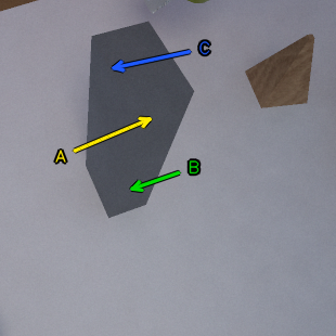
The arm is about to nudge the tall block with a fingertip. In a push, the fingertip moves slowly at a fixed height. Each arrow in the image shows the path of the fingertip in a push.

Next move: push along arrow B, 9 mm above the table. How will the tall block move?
It slides, and turns clockwise by about 30° (seen from above).
